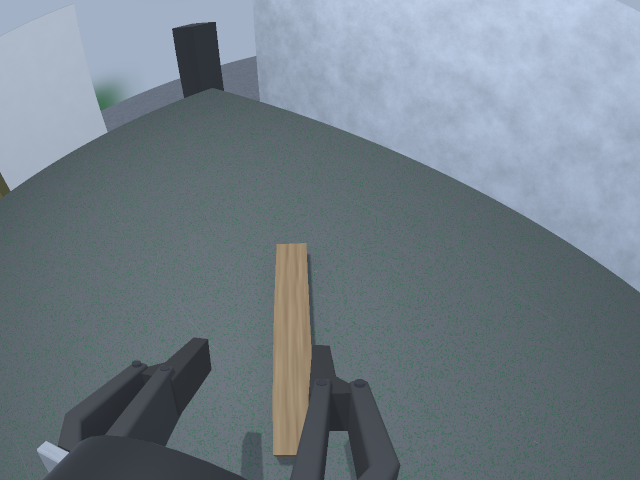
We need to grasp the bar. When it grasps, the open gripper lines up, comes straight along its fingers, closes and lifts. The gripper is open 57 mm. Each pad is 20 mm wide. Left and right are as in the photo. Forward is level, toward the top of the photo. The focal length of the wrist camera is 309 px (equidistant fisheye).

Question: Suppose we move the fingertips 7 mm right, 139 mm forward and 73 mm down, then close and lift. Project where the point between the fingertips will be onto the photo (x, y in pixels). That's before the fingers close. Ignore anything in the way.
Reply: (293, 256)

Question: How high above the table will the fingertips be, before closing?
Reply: 13 mm

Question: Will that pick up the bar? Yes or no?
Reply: Yes

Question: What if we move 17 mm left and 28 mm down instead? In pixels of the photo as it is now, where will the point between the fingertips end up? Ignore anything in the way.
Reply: (240, 374)

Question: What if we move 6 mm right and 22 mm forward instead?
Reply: (274, 325)

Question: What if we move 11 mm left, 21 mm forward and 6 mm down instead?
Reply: (245, 329)

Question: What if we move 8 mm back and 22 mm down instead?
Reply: (264, 385)
